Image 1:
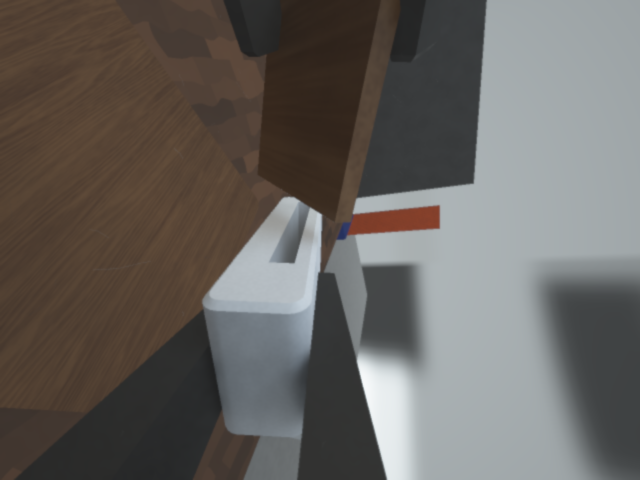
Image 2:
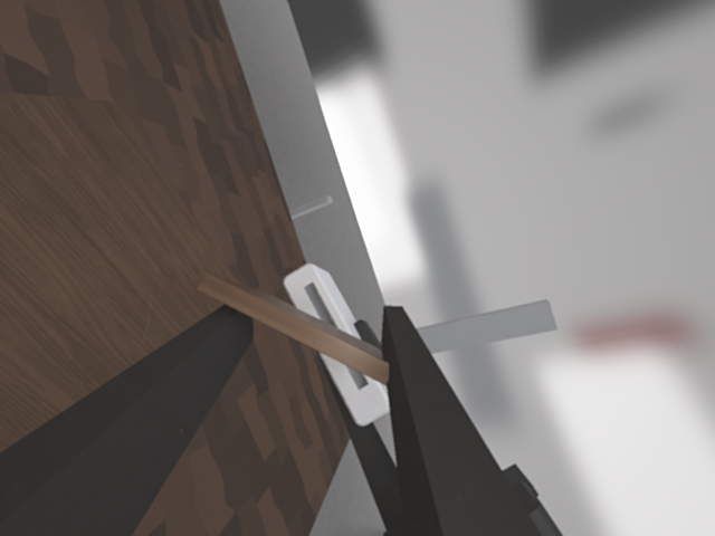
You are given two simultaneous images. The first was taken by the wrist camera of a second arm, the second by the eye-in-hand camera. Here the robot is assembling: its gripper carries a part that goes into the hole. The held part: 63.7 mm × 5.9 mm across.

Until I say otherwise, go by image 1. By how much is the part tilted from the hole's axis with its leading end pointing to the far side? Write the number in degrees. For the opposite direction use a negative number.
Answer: 1
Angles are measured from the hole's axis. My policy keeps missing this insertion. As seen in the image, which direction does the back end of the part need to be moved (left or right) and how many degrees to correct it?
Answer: Left, 8 degrees
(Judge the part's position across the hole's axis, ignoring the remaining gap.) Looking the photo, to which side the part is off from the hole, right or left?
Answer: Left
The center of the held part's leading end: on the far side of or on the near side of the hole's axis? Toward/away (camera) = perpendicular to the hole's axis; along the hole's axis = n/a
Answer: far side
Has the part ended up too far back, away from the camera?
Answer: Yes
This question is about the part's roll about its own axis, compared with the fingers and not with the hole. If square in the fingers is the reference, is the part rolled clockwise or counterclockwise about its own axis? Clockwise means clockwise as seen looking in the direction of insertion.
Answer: clockwise
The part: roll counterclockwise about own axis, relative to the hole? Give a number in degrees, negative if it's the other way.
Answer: 34
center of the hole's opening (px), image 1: [297, 222]
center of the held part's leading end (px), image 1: [293, 193]
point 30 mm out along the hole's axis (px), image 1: [296, 134]
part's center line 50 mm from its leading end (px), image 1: [314, 32]
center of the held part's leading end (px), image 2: [321, 326]
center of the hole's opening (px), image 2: [334, 333]
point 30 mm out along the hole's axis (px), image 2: [321, 340]
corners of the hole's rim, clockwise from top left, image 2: [303, 287], [312, 281], [369, 384], [358, 390]
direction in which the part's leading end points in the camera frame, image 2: [0.00, 0.21, 0.98]
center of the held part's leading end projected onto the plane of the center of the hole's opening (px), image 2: [325, 325]
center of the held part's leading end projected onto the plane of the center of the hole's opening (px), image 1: [293, 217]
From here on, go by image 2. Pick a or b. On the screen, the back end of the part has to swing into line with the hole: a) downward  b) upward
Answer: a
